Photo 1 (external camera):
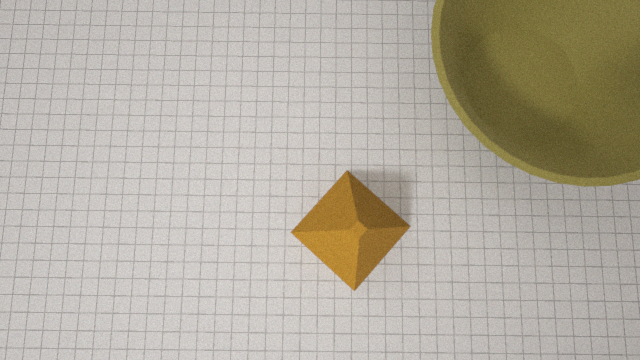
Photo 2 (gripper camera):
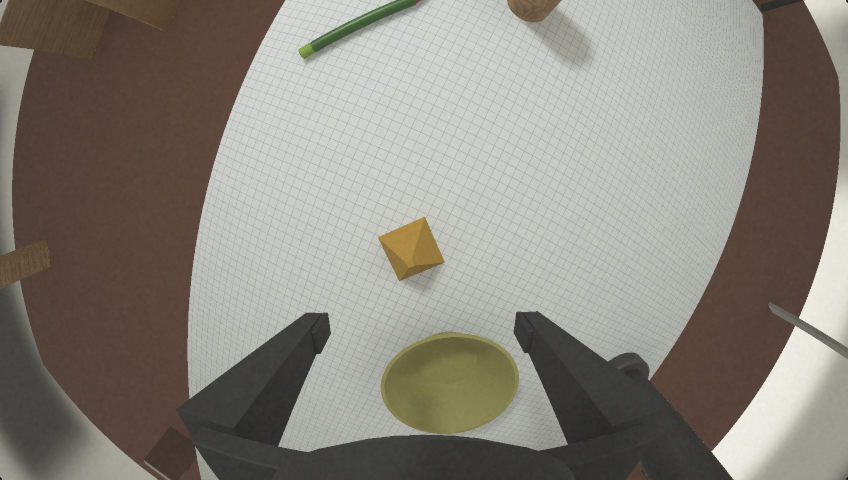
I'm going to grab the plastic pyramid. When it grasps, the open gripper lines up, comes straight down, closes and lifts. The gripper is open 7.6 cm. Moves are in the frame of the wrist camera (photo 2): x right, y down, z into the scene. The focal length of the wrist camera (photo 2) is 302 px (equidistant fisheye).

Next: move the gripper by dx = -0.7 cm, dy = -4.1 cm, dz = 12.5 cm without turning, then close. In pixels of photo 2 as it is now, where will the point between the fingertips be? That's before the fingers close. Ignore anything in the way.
[414, 231]

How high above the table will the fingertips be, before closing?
1.5 cm

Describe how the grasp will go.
It slips out as the fingers close.
